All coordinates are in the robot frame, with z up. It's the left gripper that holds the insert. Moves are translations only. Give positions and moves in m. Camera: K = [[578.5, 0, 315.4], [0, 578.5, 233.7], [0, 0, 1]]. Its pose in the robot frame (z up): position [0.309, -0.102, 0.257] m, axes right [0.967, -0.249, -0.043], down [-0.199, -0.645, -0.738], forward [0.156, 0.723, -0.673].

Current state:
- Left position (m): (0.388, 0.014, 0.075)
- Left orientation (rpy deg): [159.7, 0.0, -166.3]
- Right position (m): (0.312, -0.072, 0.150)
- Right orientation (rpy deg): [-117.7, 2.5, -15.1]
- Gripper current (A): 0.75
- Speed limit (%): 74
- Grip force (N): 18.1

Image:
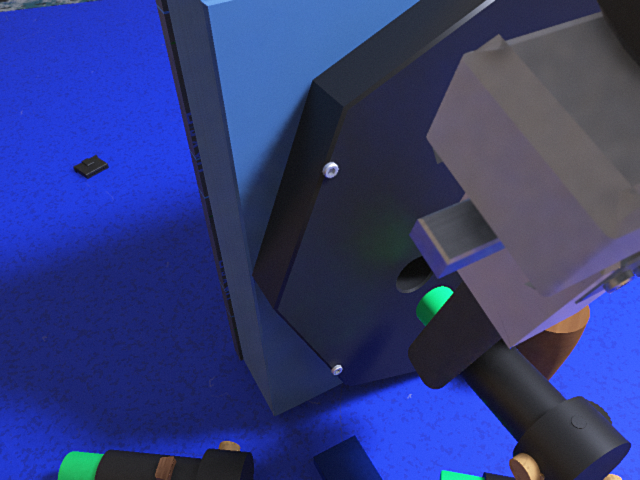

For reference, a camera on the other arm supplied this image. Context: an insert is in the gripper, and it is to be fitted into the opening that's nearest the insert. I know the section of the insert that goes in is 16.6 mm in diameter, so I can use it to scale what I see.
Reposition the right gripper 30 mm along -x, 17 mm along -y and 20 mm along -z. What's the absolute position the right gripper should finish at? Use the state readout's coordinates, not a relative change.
(0.282, -0.089, 0.130)
